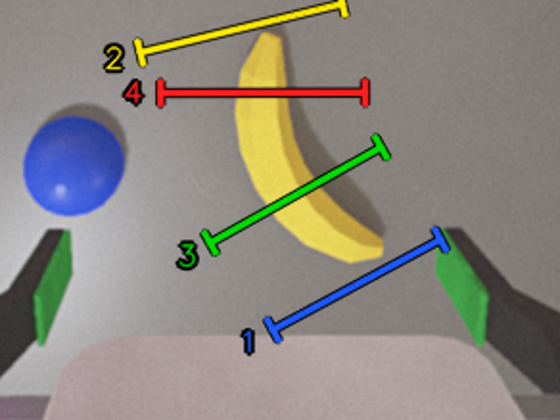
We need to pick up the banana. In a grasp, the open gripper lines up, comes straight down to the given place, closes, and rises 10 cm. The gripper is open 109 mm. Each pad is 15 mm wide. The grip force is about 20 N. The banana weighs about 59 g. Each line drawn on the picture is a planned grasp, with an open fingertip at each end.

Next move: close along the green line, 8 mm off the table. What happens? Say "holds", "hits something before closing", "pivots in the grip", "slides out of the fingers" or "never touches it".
holds
